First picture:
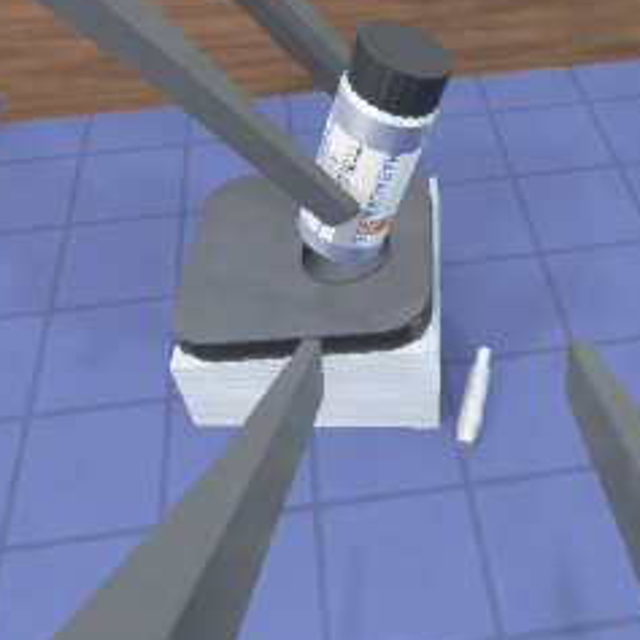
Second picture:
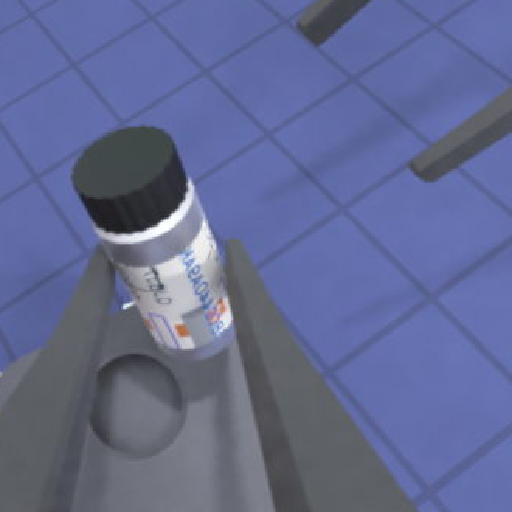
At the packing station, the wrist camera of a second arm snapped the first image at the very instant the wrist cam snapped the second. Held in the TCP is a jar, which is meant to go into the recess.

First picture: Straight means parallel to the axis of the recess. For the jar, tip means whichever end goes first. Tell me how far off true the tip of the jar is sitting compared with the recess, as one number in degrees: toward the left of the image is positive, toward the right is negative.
26°
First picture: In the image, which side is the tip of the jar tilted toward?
Left
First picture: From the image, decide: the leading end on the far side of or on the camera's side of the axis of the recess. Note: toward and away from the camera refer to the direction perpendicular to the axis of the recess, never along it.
Camera's side
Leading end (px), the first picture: (338, 235)
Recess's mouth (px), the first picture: (344, 247)
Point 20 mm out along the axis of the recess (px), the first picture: (333, 207)
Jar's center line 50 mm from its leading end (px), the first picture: (386, 105)
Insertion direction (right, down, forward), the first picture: [0.14, 0.63, 0.77]
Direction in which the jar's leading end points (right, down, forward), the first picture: [-0.32, 0.62, 0.71]
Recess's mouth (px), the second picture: (133, 402)
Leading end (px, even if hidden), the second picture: (197, 325)
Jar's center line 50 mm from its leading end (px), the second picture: (145, 212)
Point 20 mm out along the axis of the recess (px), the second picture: (125, 396)
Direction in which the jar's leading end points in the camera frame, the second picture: [0.33, 0.68, 0.66]
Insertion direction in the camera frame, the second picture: [0.12, 0.36, 0.92]
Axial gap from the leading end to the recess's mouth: 34.4 mm
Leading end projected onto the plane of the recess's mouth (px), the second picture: (201, 346)
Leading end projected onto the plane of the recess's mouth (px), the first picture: (359, 306)
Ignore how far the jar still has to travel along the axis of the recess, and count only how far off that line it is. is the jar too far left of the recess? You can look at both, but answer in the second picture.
no
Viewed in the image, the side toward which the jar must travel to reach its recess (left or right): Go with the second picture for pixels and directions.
Left
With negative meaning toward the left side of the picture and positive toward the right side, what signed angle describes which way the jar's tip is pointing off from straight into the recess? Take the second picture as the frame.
+13°
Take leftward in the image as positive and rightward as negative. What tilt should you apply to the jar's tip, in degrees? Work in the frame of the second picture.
13°
